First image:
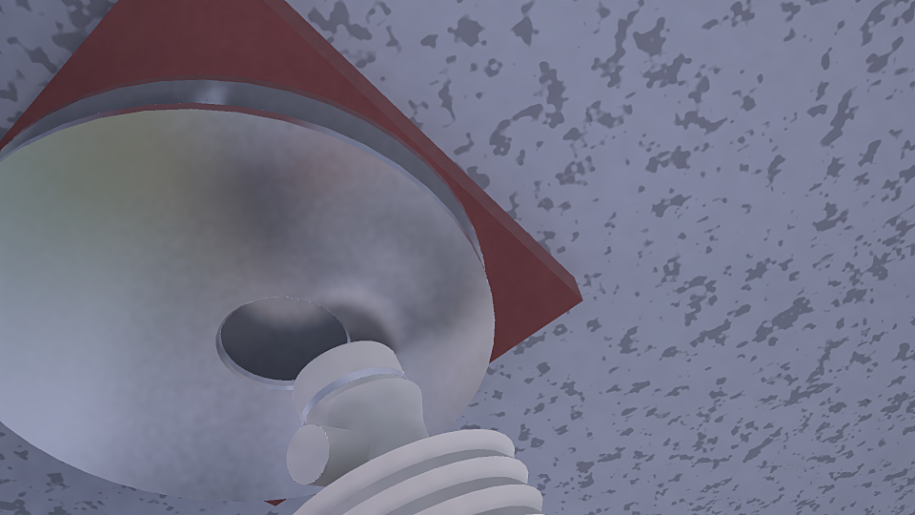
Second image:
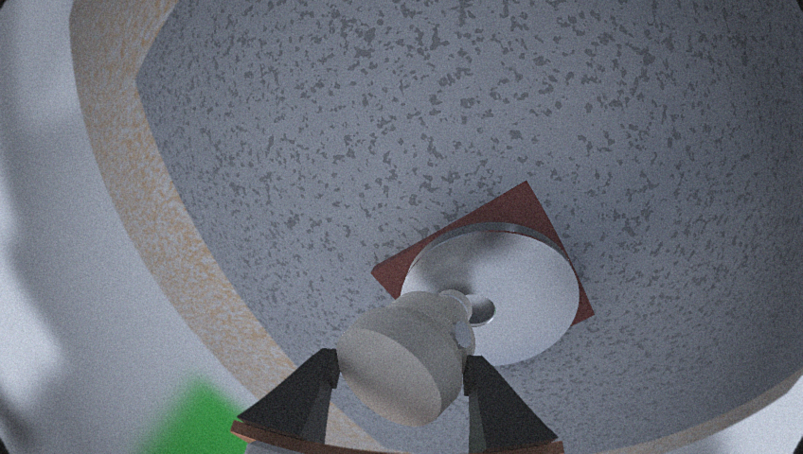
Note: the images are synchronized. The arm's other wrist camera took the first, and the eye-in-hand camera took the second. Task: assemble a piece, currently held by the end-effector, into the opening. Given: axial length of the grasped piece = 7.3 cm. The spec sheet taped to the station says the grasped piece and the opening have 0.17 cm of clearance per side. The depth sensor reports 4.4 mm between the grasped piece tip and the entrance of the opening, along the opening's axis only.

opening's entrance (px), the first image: [284, 346]
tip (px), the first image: [344, 374]
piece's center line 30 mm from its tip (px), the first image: [394, 494]
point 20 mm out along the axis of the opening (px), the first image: [275, 418]
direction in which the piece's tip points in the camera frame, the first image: [-0.43, -0.69, 0.58]
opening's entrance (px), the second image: [473, 311]
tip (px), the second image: [454, 306]
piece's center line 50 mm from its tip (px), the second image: [411, 353]
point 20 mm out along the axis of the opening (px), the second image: [471, 335]
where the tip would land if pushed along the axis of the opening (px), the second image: [454, 302]
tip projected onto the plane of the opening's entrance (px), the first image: [344, 360]

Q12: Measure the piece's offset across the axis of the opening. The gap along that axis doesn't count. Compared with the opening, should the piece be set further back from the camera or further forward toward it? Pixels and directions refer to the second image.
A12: Further back

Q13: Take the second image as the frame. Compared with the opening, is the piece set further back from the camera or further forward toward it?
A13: Further forward

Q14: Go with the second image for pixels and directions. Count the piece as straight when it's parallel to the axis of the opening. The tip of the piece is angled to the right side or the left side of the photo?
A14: It is angled to the right side.

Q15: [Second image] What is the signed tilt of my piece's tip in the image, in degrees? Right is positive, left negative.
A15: 18.1°

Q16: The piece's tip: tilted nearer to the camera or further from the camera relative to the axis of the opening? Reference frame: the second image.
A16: further

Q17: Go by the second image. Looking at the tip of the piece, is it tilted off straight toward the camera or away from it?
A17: Away

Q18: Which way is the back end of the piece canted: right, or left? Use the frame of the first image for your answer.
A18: It's canted right.

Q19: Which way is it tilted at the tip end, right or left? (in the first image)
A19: left
